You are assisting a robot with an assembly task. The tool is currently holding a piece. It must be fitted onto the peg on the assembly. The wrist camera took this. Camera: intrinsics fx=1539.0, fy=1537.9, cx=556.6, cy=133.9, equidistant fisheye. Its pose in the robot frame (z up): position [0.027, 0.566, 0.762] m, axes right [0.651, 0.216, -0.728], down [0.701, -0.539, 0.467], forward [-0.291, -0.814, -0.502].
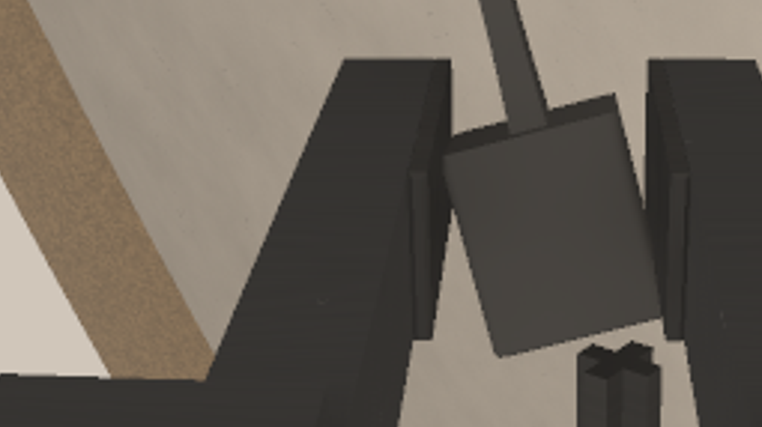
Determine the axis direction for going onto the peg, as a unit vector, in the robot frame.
[0.56, -0.78, 0.27]

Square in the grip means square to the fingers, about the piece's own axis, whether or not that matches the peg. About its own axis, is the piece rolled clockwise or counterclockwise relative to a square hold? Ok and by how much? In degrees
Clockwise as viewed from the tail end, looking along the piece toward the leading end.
Clockwise, 1.7 degrees

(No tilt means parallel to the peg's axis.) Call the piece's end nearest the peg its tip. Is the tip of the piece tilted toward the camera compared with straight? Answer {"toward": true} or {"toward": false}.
{"toward": true}

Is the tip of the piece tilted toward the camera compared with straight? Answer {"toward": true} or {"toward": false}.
{"toward": true}
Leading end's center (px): (582,316)
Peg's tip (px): (619,359)
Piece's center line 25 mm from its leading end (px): (515,66)
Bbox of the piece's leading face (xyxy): [494, 276, 670, 360]
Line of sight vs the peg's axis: 62.1 degrees
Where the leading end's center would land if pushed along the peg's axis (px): (582,355)
